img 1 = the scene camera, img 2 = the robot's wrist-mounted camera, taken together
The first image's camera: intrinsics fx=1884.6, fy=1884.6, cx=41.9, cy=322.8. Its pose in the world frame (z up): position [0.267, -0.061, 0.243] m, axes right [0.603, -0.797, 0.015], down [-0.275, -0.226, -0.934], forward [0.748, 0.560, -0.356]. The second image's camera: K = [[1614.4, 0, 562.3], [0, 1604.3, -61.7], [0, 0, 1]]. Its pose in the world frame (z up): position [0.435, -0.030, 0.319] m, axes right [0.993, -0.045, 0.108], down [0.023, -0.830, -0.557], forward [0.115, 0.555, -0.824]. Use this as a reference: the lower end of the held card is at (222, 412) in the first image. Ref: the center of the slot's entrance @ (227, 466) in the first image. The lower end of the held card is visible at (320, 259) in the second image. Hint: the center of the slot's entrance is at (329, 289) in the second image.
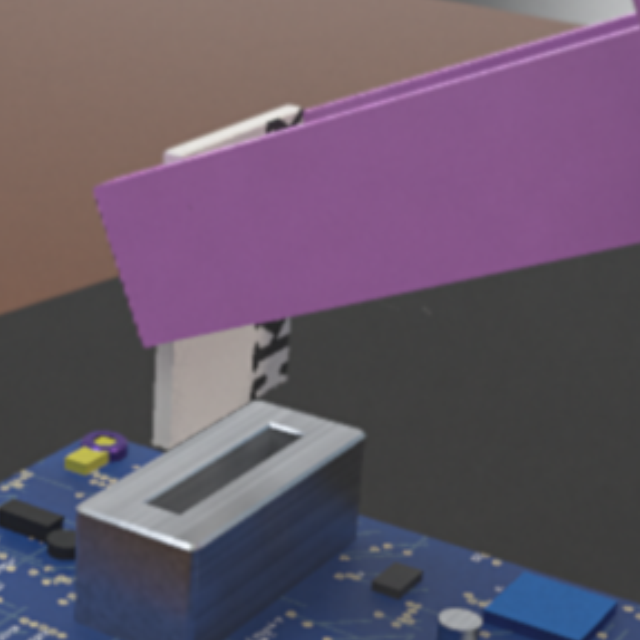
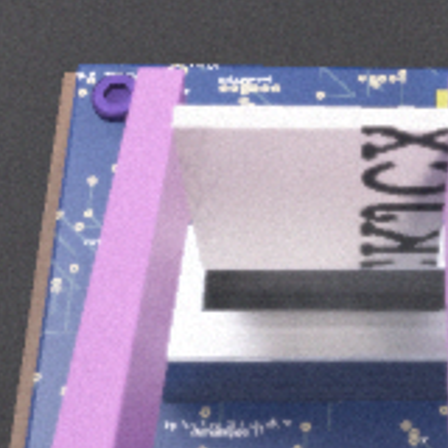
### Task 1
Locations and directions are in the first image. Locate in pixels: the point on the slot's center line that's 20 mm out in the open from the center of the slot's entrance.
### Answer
(236, 297)
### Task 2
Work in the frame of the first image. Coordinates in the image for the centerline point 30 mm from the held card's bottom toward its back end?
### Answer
(236, 147)
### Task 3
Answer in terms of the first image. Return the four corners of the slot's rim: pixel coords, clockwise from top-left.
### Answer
(144, 502), (271, 424), (304, 434), (179, 514)
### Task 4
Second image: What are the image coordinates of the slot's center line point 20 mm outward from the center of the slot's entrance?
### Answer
(327, 211)
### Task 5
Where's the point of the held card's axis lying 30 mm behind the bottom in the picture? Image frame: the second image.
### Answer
(315, 126)
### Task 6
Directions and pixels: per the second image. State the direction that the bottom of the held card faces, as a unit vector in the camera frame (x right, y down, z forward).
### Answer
[-0.11, 0.56, 0.82]
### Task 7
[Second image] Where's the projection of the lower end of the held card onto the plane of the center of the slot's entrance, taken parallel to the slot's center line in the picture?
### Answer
(321, 284)
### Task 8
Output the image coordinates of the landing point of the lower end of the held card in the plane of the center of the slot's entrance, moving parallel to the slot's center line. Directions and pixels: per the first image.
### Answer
(219, 468)
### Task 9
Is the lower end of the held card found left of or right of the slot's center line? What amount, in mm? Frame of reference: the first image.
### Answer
left, 0.9 mm
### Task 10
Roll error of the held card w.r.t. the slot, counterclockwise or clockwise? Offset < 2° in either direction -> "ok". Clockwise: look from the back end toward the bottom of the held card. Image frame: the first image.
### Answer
ok
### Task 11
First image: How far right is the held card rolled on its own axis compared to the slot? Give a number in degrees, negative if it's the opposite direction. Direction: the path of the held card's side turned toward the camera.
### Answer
0
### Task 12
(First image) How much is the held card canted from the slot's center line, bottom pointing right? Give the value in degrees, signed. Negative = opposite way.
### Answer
0
